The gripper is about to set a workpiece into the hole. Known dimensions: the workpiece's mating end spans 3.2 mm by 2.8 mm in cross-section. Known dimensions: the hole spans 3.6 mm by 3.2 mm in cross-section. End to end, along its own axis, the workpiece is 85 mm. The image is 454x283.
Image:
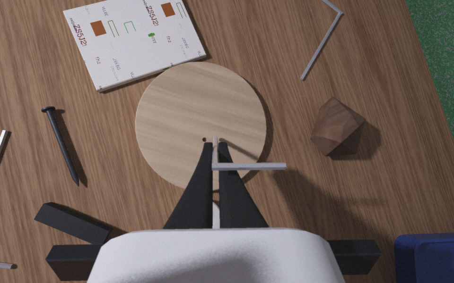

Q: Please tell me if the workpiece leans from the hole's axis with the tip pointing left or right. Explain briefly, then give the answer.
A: Tip at (215, 137)
50 mm back along its center line: (215, 150)
If it were straight, that would be at (232, 123)
The difference has a component of 15.5 px left
At about 1.78 px/mm, that's 15.5 / 1.78 = 8.7 mm
Its tail end leans asin(8.7 / 50) = 10° that way, so its tip points right
=> Right
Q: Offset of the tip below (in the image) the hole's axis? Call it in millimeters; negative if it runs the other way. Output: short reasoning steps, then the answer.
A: Tip at (215, 137), hole at (204, 139)
Gap along the axis ≈ 4.3 mm
Pushed straight in, it lands at (214, 138)
Its miss has a component of 1.8 px up in the image
Scale that way ≈ 1.3 px/mm
Offset = 1.8 / 1.3 = 1.4 mm
=> -1.4
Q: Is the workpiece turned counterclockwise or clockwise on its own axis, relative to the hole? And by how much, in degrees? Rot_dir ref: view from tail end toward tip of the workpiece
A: Unclear from this view: somewhere between 5° counterclockwise and 61° counterclockwise. A closer look or another angle would help.
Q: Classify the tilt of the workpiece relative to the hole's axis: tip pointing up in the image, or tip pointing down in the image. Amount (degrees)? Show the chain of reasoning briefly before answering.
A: Tip at (215, 137)
50 mm back along its center line: (215, 150)
If it were straight, that would be at (232, 123)
The difference has a component of 27.2 px down in the image
At about 1.79 px/mm, that's 27.2 / 1.79 = 15.2 mm
Its tail end leans asin(15.2 / 50) = 18° that way, so its tip points up in the image
=> 18° up
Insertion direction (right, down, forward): [-0.21, 0.13, 0.97]
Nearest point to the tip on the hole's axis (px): (205, 138)
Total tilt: 20°
